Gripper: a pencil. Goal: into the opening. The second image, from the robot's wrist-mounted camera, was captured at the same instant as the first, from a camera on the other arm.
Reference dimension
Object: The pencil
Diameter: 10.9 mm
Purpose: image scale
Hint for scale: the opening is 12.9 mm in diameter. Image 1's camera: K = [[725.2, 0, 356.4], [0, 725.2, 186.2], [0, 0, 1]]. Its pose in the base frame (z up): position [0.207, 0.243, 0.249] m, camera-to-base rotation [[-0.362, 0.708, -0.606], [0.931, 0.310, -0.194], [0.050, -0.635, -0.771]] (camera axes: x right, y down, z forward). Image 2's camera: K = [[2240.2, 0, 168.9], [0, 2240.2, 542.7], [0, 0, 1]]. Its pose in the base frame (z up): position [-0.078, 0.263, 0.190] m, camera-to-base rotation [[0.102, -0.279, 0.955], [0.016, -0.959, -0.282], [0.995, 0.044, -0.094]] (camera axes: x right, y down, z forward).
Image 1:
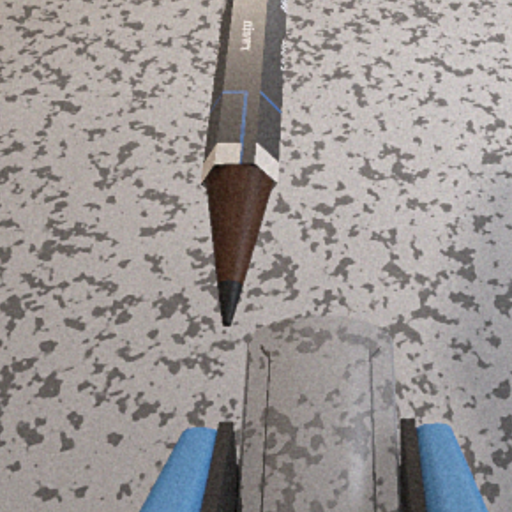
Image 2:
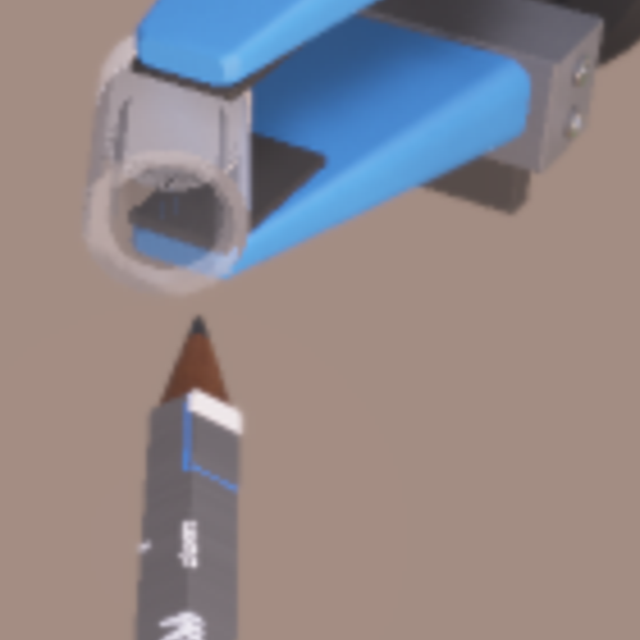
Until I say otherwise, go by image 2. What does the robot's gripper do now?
Shift the pencil 4.2 mm left and 11.4 mm toward the camera. Then push it straight in.
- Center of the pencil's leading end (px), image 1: x=226, y=325
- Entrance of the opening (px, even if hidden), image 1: x=320, y=346
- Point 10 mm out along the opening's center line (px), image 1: x=321, y=276
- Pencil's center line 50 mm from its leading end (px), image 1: x=251, y=41
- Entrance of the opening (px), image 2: x=165, y=224
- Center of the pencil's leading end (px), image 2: x=198, y=320
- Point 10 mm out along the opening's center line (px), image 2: x=162, y=273
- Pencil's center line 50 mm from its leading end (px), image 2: x=186, y=609
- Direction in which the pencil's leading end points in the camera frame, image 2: [0.03, -0.63, 0.78]
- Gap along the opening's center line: 1.3 mm
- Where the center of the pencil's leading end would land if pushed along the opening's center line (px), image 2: x=199, y=313
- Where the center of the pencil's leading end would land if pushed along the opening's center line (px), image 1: x=225, y=335
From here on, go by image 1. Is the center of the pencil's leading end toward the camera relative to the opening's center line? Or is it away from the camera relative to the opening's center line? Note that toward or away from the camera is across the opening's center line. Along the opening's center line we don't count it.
Toward
